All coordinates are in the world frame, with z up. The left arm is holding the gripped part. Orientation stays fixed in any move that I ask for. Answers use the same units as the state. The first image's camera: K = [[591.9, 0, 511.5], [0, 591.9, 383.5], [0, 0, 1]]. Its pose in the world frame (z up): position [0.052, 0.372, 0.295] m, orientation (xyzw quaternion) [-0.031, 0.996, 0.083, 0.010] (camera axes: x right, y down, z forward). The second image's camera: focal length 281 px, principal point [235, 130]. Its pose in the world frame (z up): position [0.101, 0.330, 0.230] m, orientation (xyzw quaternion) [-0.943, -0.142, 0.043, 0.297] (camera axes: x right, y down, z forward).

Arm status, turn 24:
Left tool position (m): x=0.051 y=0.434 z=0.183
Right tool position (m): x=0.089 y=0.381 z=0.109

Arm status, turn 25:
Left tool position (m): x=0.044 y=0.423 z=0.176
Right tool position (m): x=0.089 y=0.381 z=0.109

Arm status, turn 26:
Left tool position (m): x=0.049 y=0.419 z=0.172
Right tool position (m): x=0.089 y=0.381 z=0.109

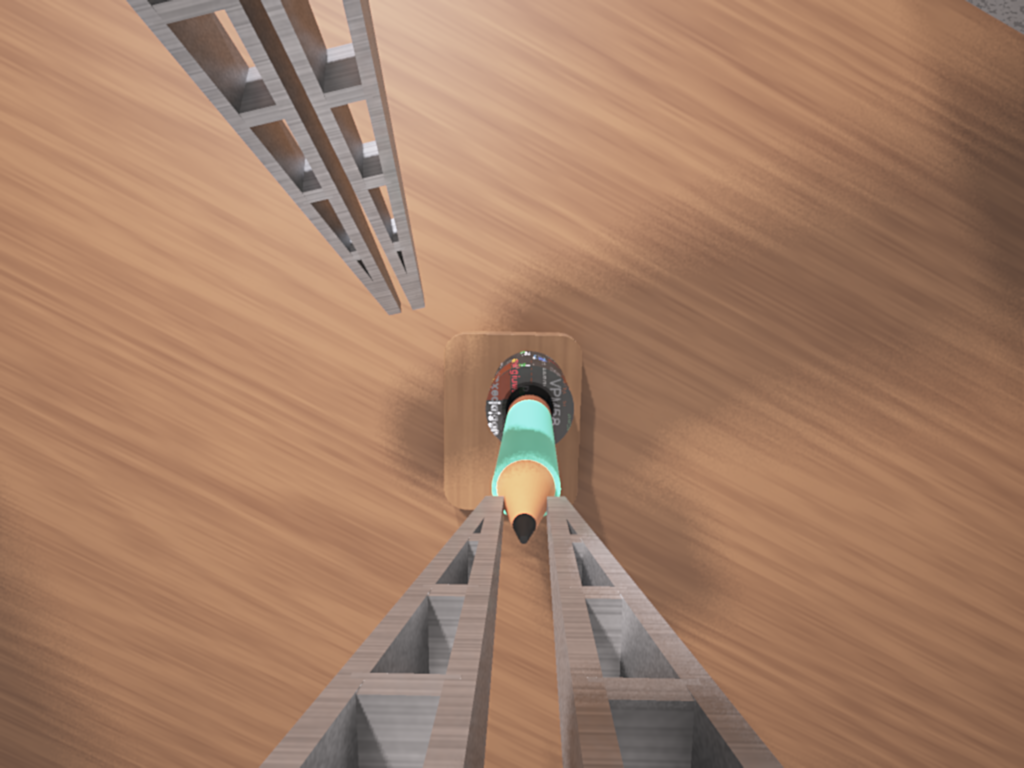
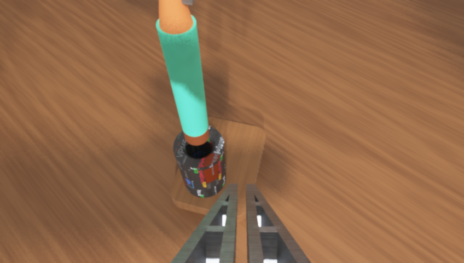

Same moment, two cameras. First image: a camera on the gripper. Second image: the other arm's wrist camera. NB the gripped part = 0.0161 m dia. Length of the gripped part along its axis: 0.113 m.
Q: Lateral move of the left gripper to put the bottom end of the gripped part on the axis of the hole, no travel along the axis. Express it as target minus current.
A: x=0.000 y=0.000 z=0.000
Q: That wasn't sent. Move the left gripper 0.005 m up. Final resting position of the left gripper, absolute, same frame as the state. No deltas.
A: x=0.049 y=0.419 z=0.177
